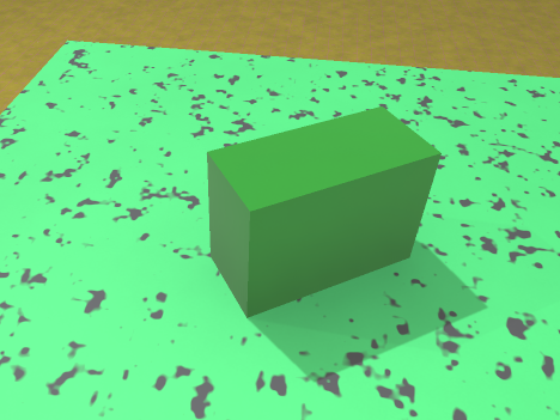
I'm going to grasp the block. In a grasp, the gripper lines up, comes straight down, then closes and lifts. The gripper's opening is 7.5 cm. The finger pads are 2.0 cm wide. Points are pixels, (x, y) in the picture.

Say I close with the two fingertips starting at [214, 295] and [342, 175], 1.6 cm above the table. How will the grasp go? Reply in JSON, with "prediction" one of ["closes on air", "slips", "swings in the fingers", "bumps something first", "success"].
{"prediction": "bumps something first"}
